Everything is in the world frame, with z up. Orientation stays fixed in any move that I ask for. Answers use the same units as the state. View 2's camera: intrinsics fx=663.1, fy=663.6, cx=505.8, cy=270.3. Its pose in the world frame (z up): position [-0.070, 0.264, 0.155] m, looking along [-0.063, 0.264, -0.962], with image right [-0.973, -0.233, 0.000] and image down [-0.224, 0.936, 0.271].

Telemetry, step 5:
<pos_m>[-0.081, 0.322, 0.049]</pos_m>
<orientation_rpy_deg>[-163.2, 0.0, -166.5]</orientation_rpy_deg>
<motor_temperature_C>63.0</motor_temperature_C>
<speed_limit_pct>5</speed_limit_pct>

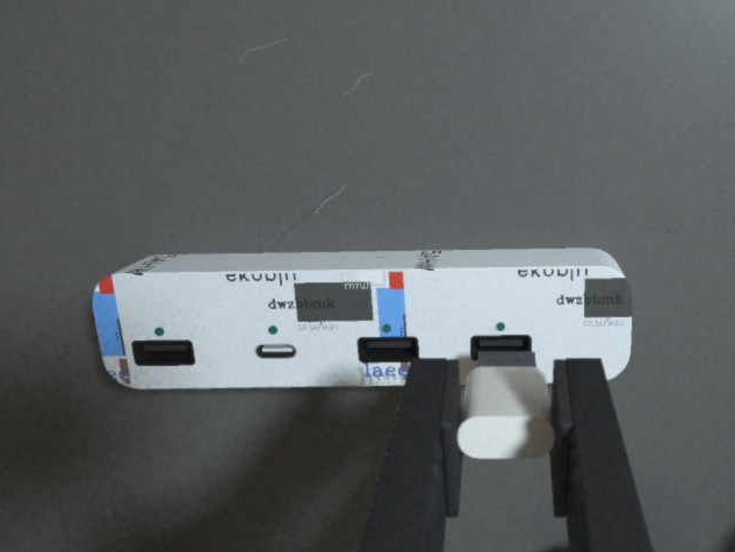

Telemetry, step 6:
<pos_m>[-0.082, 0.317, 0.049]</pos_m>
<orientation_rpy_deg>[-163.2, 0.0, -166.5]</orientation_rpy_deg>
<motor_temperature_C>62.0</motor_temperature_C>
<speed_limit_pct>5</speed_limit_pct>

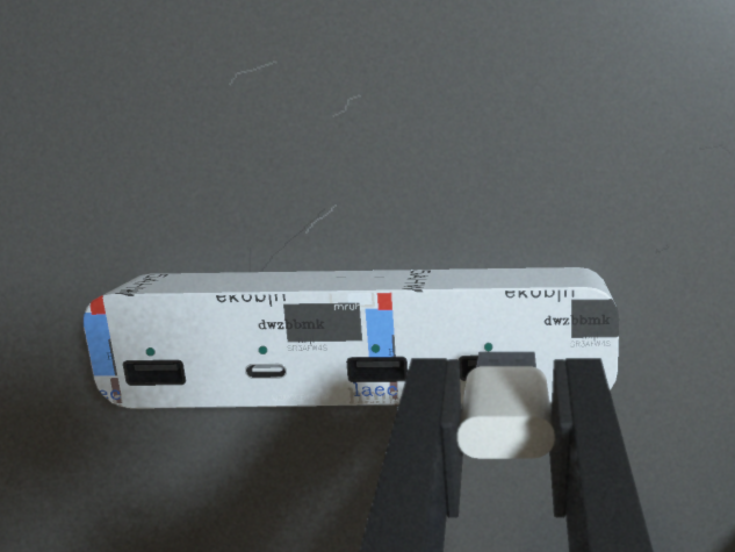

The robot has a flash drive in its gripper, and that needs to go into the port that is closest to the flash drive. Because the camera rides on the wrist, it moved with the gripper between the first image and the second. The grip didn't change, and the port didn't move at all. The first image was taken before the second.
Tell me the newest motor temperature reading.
62.0 C
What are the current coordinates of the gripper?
[-0.082, 0.317, 0.049]
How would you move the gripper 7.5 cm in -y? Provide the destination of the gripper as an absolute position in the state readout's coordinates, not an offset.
[-0.082, 0.242, 0.049]
